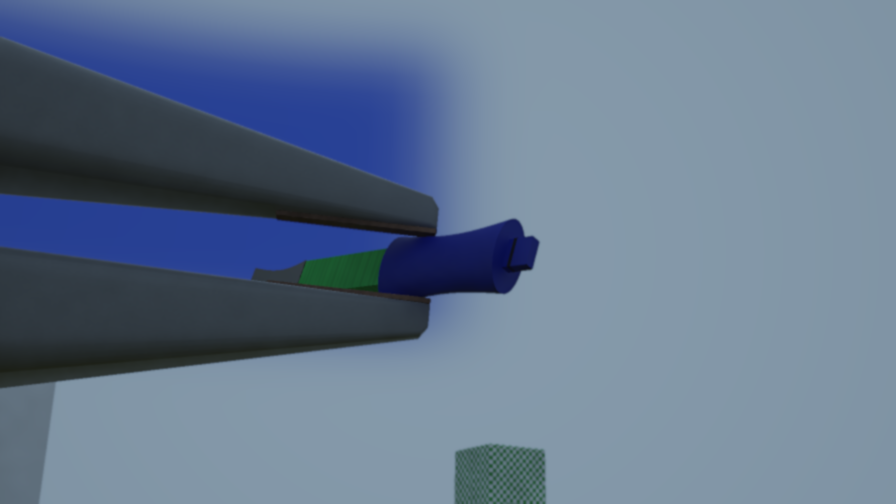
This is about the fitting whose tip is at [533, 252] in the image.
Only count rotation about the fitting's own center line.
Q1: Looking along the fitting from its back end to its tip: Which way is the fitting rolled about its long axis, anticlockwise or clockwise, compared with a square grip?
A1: anticlockwise
